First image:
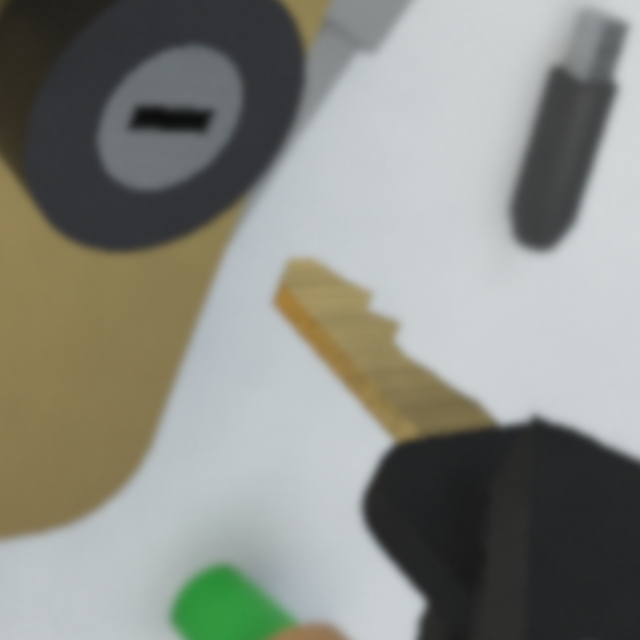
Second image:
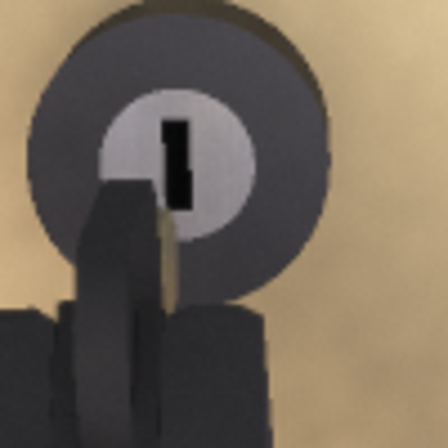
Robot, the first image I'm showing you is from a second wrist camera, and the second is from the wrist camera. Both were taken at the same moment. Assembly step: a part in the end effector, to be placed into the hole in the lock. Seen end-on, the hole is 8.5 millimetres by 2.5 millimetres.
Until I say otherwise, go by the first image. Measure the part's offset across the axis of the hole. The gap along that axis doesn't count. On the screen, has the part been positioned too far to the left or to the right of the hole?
It has been positioned too far to the left.
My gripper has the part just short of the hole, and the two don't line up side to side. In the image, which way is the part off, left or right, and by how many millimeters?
Left, 0.8 mm
